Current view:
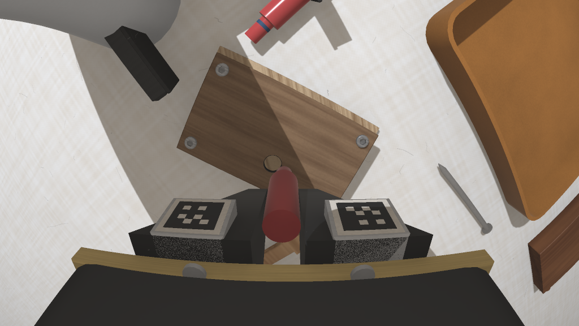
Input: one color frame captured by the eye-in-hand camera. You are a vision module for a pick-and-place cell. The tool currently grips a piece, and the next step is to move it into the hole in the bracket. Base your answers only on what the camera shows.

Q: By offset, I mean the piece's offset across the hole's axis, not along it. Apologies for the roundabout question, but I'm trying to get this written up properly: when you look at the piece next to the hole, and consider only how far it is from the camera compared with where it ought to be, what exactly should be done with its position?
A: Move it closer to the camera
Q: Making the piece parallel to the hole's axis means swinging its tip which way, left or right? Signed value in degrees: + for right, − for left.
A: 0
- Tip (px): (284, 173)
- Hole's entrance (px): (272, 163)
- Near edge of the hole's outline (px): (273, 155)
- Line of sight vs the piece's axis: 20°
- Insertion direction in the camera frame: [0.00, -0.31, 0.95]
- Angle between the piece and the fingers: 3°
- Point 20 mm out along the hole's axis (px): (269, 181)
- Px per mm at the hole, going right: 2.4
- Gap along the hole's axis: 0 mm
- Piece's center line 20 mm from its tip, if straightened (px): (283, 192)
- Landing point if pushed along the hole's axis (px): (284, 173)
